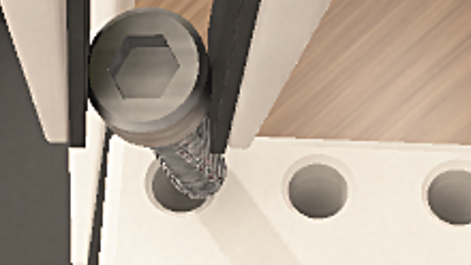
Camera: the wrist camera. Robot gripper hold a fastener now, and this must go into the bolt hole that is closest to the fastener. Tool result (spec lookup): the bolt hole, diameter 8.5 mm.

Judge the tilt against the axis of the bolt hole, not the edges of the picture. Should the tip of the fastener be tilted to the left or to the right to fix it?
The tip should be tilted to the left.
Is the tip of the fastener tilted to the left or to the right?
The tip is tilted to the right.
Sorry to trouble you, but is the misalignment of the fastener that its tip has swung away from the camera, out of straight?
Yes
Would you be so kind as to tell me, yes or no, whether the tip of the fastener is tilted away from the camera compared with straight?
Yes
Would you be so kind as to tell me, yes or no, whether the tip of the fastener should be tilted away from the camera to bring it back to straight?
No
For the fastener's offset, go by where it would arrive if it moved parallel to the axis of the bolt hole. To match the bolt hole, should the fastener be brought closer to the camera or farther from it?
Closer
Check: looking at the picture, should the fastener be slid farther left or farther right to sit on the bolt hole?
Farther left
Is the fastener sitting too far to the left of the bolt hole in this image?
No
